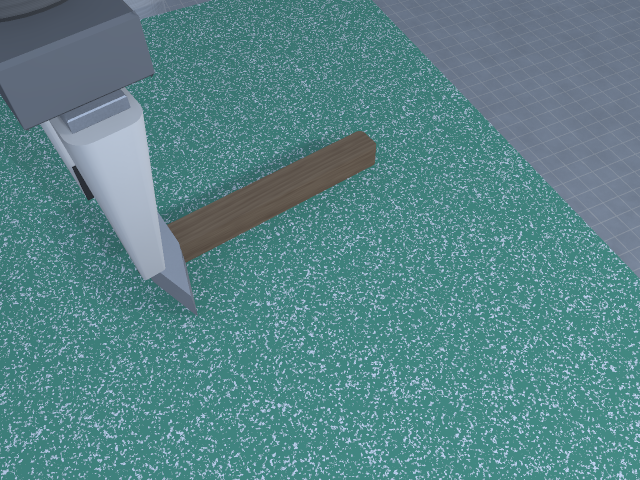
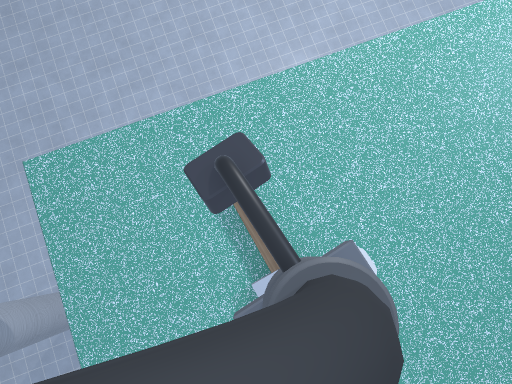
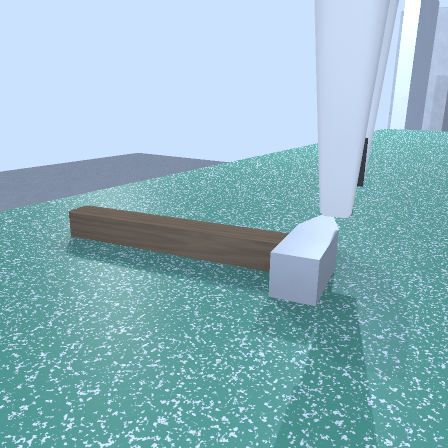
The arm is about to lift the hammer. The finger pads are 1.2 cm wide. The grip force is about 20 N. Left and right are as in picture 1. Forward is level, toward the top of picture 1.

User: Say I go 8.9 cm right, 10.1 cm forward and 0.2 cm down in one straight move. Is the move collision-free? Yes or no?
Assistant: Yes
